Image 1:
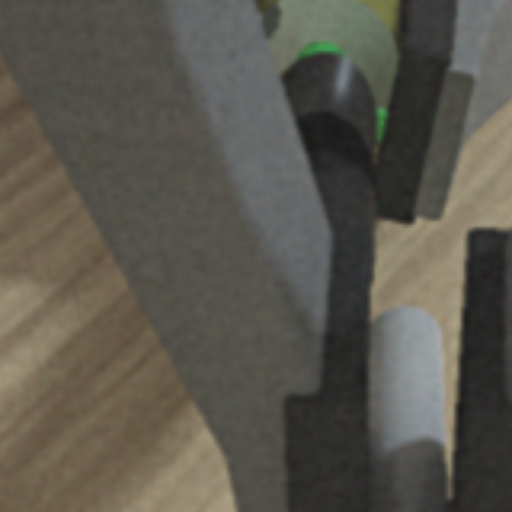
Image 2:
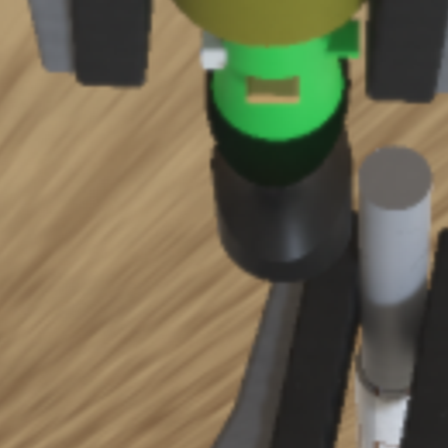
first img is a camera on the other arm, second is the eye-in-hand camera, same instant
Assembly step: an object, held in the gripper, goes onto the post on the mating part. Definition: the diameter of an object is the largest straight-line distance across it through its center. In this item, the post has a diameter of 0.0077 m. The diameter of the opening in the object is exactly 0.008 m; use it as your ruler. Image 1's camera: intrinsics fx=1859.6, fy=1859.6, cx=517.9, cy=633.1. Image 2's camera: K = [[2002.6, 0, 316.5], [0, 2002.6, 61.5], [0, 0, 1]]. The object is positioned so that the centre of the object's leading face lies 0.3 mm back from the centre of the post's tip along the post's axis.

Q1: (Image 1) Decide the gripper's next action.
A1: Shift the object 10 mm right and 7 mm to the far side. Then slide it straight on.
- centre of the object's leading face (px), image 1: [305, 269]
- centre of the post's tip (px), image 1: [404, 338]
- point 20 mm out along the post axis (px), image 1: [402, 235]
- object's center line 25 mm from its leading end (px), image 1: [314, 151]
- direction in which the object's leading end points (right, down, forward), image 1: [0.04, 0.66, -0.75]
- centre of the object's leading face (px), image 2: [285, 223]
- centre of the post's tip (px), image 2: [394, 177]
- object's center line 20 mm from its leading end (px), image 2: [279, 122]
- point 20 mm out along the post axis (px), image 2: [396, 76]
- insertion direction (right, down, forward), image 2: [0.03, 0.53, 0.85]
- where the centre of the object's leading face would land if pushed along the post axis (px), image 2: [285, 225]
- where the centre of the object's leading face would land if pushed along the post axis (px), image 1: [305, 271]

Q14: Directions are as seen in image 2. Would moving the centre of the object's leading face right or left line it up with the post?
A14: right
